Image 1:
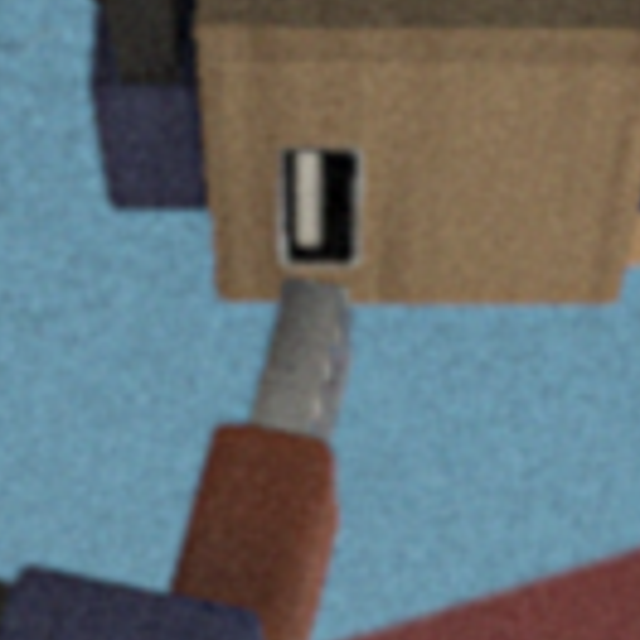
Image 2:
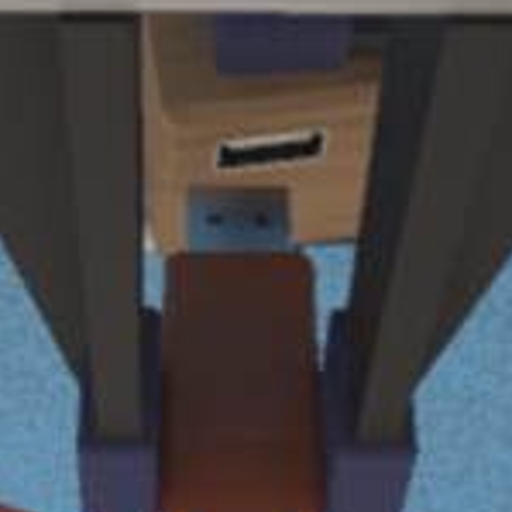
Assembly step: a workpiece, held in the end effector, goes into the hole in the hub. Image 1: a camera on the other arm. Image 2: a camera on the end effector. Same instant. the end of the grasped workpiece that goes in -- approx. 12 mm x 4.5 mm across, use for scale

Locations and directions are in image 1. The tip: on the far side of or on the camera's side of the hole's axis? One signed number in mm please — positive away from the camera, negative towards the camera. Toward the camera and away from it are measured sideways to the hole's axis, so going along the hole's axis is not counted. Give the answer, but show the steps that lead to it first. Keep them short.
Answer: Image 1: tip at (320, 318), hole at (320, 208)
Image 2: tip at (237, 199), hole at (270, 150)
Let g be the gap along the axis, d the offset away from image 1's camera, and s the offset to the right in image 1
s ≈ 0.0 mm
In image 1 it looks 7.7 mm out along the axis: 0.77 g + 0.63 d = 7.7
In image 2 it looks -4.8 mm across the axis (right is positive): -0.98 d - 0.22 s = -4.8
Solving: g = 6.0 mm, d = 4.9 mm
Answer: 4.9

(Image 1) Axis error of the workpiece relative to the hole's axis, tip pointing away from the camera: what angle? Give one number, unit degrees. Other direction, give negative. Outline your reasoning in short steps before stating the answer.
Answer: If it were straight, the workpiece would be seen about 54° from end-on
It's seen about 65° from end-on
Its back end leans 65 - 54 = 11° away from the camera, so its tip points towards the camera
Answer: -11

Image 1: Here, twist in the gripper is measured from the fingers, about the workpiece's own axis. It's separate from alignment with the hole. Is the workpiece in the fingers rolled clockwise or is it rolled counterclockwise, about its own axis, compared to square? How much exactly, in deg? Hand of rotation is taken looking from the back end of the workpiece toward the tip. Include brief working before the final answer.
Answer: Across its tip, its midline runs from (288, 312) to (351, 324)
Square in the fingers, that would run from (288, 312) to (351, 324)
So it's rolled about 0°
Answer: 0°

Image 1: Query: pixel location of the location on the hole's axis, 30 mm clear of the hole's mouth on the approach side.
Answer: (318, 586)

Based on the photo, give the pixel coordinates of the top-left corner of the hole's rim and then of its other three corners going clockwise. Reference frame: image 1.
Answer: (283, 149), (358, 149), (355, 263), (285, 263)

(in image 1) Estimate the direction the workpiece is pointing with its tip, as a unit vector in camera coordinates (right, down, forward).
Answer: [0.22, -0.89, 0.39]

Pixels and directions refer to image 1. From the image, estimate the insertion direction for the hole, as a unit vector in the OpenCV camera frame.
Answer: [0.00, -0.83, 0.55]

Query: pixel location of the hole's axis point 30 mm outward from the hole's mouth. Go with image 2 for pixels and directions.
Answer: (316, 379)

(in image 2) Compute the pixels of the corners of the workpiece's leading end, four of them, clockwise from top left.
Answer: (185, 183), (290, 184), (287, 214), (185, 213)

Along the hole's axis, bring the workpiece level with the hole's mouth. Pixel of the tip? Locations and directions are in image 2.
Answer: (228, 155)

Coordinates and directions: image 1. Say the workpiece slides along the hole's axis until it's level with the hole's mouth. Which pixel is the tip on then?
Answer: (320, 252)

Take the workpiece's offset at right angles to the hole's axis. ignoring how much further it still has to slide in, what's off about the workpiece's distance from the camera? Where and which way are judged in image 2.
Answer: it's too close

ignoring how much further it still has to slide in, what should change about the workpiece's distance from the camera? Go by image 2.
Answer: make it farther
